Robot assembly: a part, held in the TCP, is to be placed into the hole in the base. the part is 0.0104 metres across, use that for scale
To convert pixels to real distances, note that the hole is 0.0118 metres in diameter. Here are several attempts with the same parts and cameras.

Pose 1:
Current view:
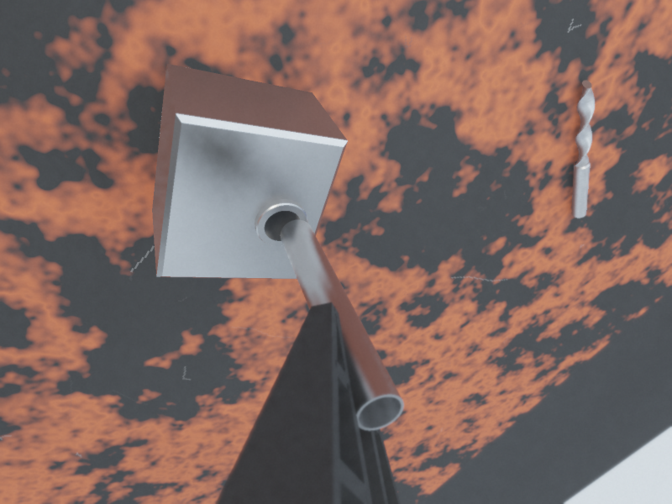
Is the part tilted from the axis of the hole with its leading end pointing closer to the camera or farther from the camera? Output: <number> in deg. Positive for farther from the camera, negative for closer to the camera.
7
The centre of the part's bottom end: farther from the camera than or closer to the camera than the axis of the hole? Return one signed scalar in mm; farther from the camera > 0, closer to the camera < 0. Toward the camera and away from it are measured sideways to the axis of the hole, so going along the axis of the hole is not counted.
4.4

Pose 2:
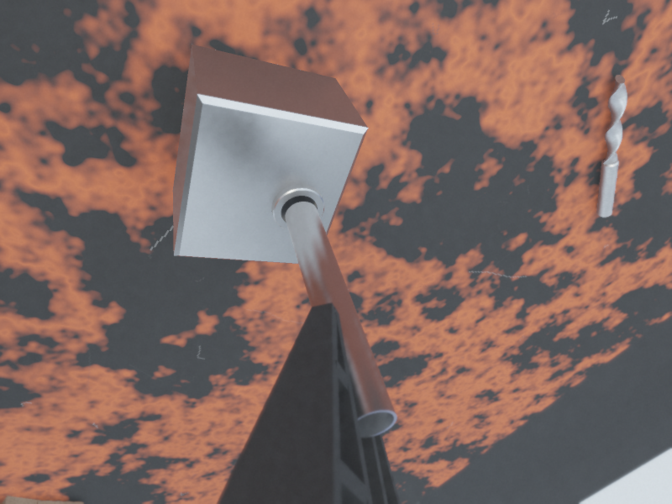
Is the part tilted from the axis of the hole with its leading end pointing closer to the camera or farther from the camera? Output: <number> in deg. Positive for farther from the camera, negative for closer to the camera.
0
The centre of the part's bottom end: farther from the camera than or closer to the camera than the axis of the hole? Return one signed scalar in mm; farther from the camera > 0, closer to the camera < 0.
0.1

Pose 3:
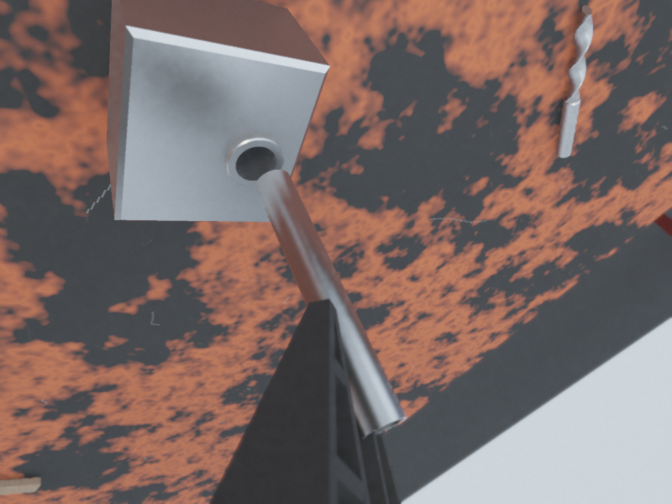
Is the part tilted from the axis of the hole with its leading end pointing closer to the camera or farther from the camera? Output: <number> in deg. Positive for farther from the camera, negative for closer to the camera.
-11
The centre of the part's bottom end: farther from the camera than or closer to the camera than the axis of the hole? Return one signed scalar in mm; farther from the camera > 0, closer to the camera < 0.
4.6
